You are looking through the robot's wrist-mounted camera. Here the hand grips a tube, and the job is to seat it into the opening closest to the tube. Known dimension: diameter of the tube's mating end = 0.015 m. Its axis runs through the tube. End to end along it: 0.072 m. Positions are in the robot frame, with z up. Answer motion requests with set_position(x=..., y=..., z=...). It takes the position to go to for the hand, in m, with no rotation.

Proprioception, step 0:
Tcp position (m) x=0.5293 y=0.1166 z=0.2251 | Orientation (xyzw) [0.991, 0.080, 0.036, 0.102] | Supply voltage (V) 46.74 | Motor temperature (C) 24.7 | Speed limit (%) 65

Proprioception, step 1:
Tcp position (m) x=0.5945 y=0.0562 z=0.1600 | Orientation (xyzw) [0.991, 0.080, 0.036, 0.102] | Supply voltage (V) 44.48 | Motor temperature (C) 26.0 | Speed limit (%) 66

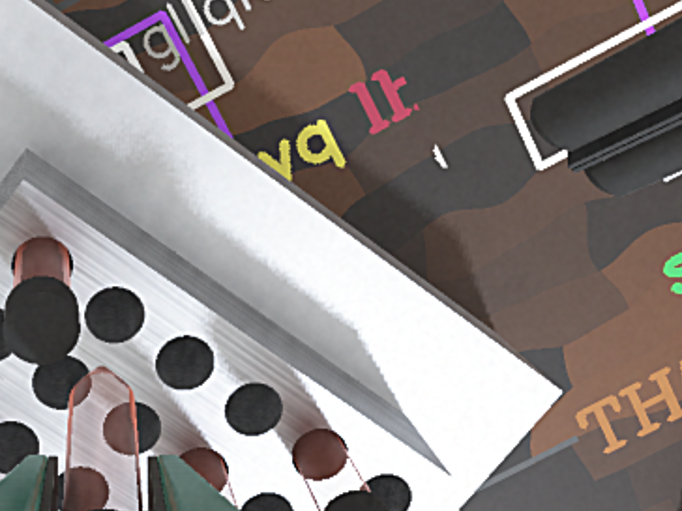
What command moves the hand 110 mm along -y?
set_position(x=0.5945, y=-0.0538, z=0.1600)

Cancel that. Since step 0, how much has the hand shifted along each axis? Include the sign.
x=0.0652 y=-0.0604 z=-0.0651
